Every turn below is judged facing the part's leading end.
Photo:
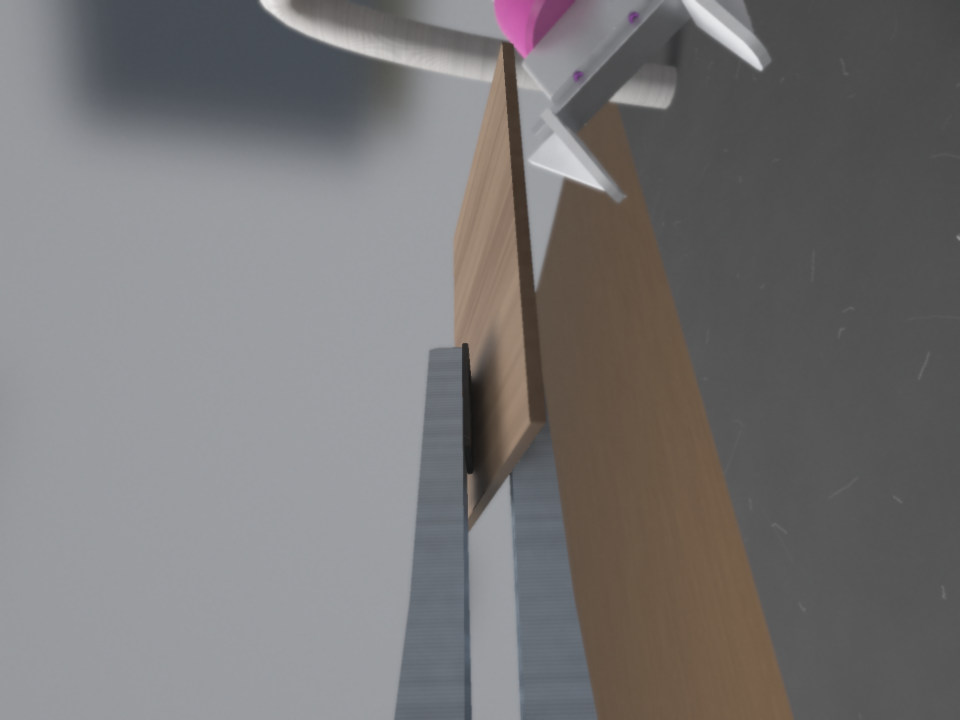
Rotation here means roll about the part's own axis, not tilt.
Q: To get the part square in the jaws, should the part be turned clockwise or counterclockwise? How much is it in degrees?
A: clockwise, 13°
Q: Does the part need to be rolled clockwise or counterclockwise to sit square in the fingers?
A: clockwise
